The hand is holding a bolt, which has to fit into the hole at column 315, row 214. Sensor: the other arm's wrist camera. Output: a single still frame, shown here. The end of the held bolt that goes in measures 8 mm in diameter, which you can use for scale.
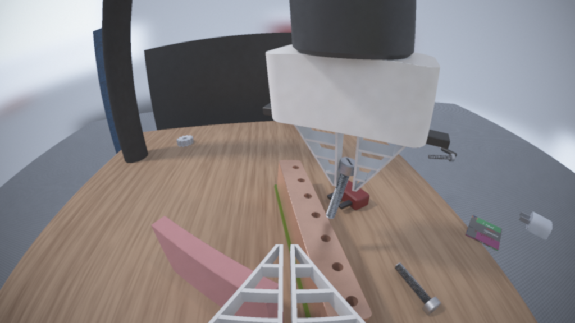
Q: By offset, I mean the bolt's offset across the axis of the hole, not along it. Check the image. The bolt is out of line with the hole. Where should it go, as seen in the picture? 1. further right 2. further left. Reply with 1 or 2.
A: 2
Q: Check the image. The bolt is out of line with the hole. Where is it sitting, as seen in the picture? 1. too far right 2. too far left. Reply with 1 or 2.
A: 1
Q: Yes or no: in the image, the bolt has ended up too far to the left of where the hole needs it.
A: No
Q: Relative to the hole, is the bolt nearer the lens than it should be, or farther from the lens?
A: Nearer
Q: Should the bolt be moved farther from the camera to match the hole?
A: Yes
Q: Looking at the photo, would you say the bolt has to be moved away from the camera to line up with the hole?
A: Yes
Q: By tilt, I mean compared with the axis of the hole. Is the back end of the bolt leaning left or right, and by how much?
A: Right, 5°
